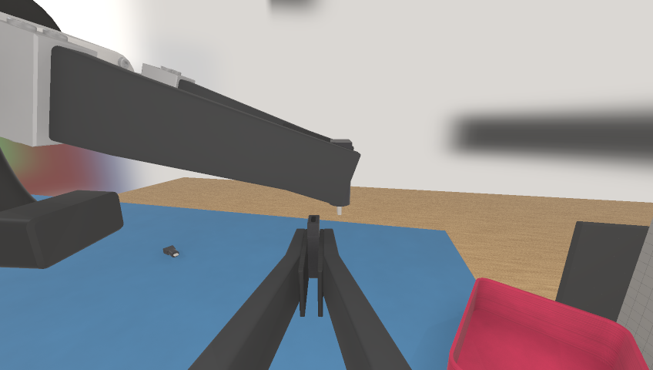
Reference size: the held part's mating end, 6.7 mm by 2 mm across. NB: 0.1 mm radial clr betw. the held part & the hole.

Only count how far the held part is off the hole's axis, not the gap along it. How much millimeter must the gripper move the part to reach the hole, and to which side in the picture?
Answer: 12 mm to the left
